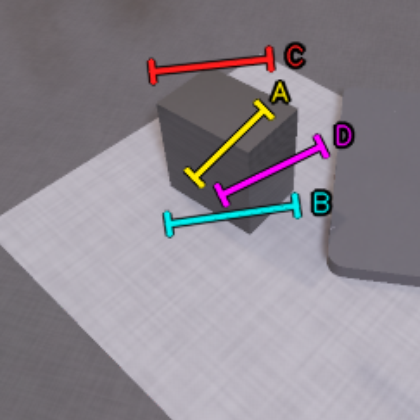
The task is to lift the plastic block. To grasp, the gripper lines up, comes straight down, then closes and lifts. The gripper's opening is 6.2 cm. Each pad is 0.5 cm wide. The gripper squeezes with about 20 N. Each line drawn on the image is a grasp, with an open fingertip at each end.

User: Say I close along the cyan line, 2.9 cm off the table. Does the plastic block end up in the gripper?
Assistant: No.
